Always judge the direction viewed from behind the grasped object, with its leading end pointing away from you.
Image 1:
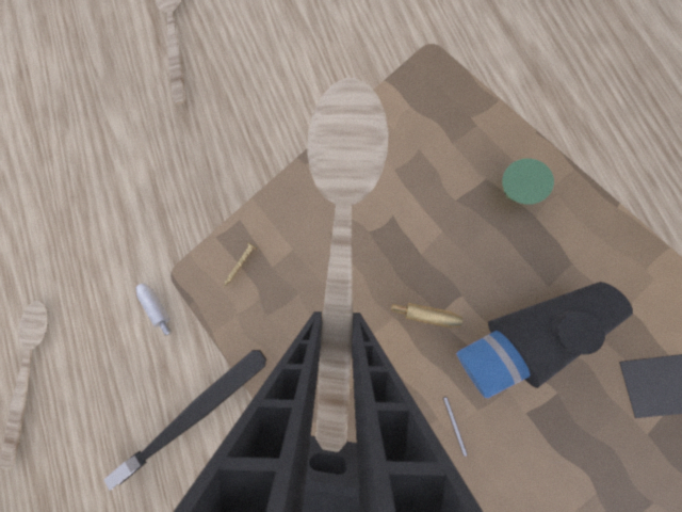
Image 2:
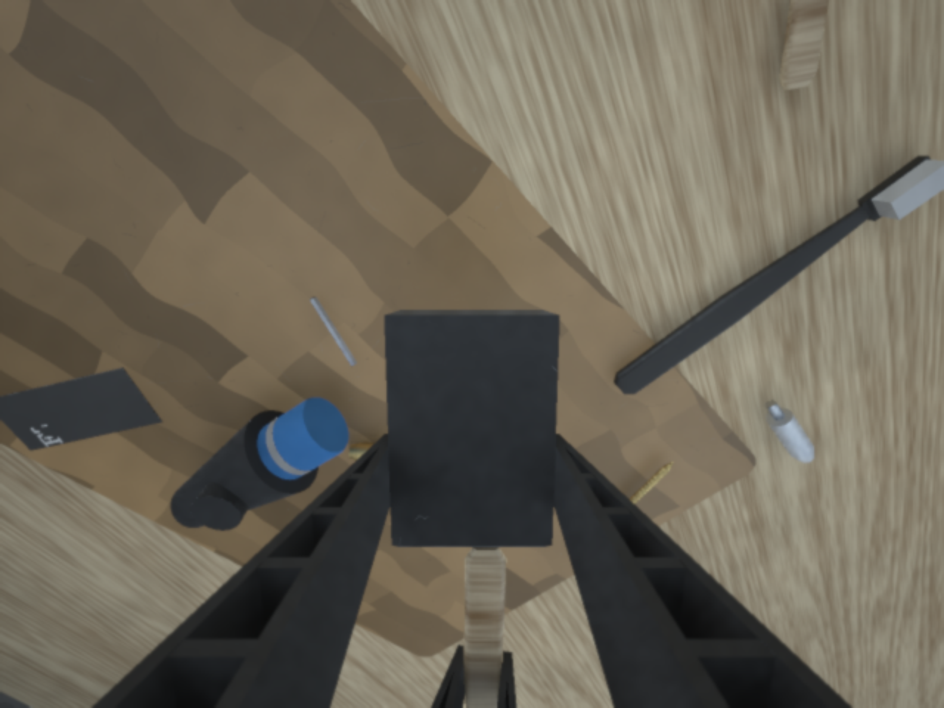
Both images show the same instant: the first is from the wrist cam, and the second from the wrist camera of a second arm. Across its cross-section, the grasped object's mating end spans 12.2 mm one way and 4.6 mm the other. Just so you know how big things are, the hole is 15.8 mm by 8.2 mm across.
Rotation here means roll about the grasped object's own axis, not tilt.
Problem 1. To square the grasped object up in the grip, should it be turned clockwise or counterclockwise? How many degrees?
counterclockwise, 9°

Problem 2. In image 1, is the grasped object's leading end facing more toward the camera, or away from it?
away
